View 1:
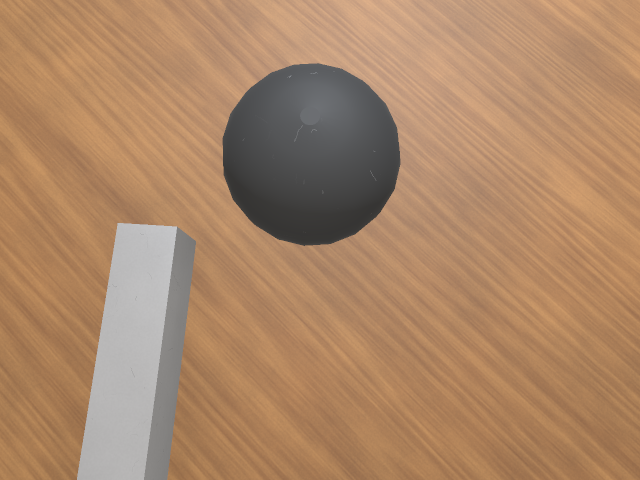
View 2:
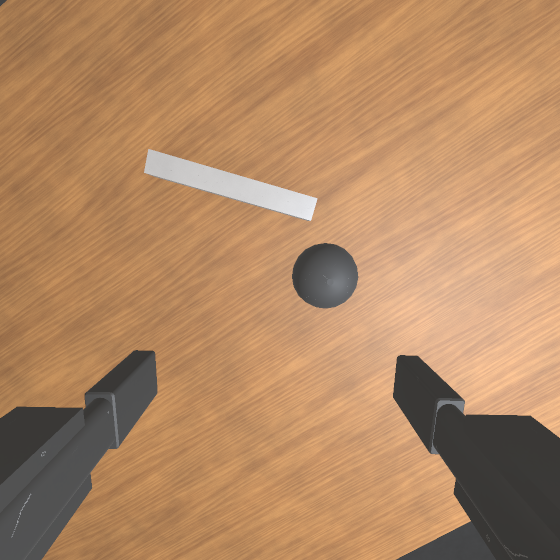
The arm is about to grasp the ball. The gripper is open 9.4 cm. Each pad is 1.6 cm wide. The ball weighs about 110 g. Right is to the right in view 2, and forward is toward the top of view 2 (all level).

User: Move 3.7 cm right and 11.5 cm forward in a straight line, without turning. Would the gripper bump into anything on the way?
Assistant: No.
